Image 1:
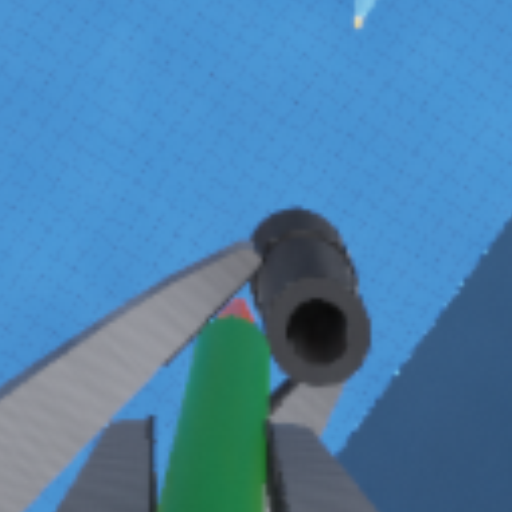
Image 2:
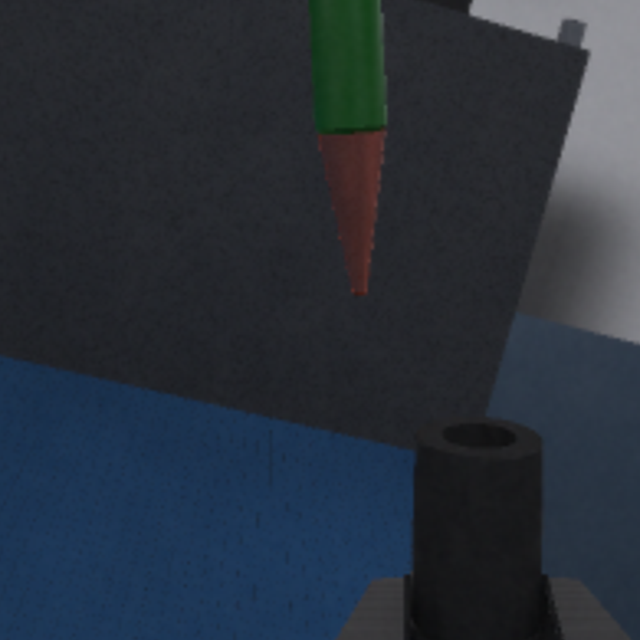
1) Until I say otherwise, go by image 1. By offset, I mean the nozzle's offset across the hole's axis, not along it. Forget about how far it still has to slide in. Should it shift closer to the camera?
No
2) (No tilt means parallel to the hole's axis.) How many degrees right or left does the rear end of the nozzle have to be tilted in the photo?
4° right.
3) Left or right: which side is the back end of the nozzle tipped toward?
Left
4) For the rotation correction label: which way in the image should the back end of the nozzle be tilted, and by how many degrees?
Right, 4°
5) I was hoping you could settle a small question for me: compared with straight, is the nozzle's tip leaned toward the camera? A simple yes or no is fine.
No
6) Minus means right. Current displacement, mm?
14 mm
